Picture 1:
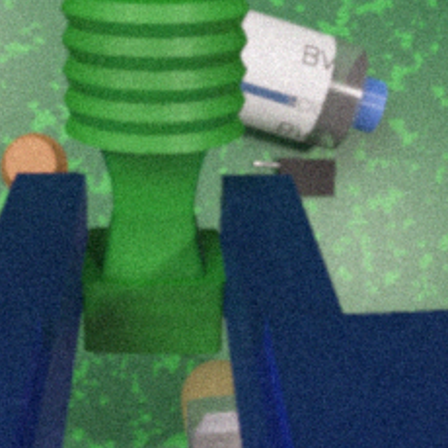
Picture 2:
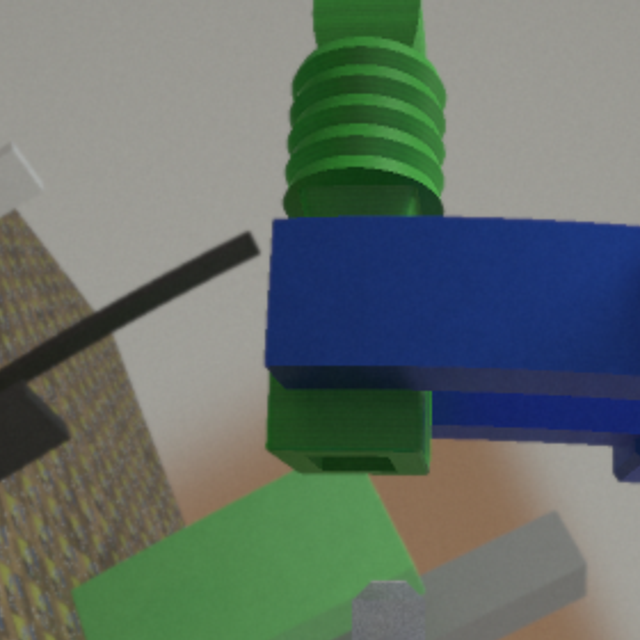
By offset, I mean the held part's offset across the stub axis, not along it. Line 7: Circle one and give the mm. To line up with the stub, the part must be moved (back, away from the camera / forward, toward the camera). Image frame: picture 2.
Back, away from the camera, 9.1 mm
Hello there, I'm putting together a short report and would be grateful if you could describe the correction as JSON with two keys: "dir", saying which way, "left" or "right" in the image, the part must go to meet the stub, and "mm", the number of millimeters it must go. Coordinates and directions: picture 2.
{"dir": "right", "mm": 3.6}
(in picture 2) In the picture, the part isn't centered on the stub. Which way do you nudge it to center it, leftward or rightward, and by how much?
Rightward, 3.6 mm
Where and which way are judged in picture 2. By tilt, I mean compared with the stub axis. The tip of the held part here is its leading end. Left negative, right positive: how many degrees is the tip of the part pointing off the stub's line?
-2°
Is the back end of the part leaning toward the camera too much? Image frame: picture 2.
No
